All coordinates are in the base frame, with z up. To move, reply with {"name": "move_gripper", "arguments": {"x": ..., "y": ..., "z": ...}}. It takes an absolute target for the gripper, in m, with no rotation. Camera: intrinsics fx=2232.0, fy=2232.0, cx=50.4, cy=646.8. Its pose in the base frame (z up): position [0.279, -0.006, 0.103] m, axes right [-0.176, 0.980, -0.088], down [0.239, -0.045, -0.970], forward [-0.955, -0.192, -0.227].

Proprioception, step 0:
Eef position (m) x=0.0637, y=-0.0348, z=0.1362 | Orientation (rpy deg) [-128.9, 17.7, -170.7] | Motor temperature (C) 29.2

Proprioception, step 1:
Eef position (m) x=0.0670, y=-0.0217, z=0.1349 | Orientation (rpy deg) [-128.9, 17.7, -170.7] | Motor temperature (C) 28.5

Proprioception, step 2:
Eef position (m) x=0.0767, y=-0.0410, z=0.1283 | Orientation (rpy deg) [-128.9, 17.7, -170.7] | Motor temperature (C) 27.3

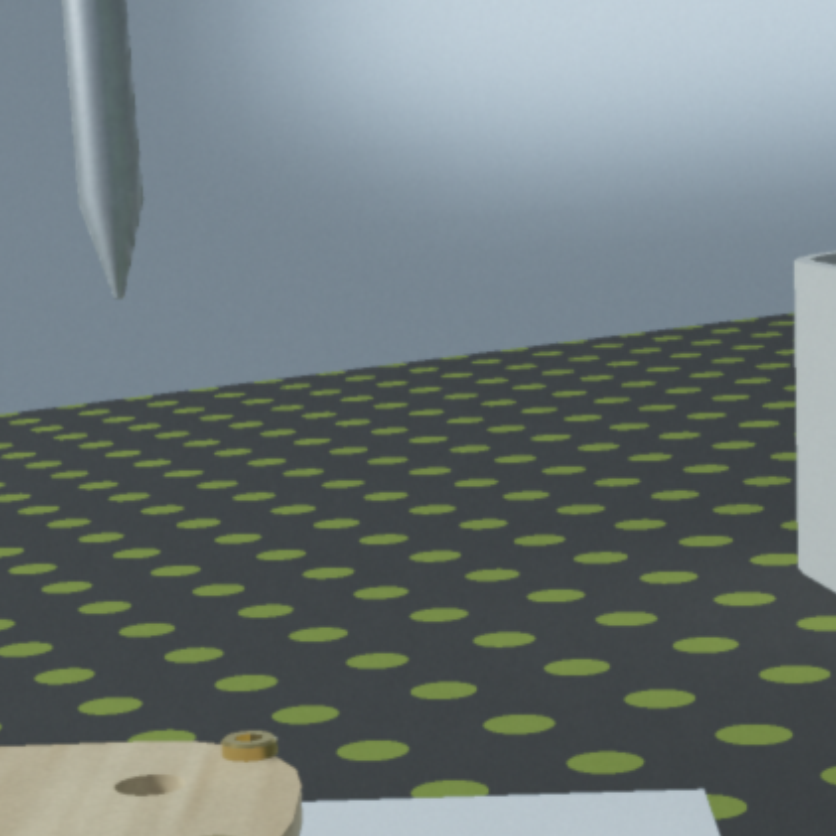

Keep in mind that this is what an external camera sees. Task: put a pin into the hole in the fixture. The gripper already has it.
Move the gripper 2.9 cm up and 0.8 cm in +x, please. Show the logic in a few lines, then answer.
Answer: Now at x=0.0767, y=-0.0410, z=0.1283
Move by x=0.0080, y=0.0000, z=0.0290
x: 0.0767 + 0.0080 = 0.0847
y: -0.0410 + 0.0000 = -0.0410
z: 0.1283 + 0.0290 = 0.1573
So: {"name": "move_gripper", "arguments": {"x": 0.0847, "y": -0.0410, "z": 0.1573}}
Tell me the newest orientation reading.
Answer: [-128.9, 17.7, -170.7]
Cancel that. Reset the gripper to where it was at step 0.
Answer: {"name": "move_gripper", "arguments": {"x": 0.0637, "y": -0.0348, "z": 0.1362}}
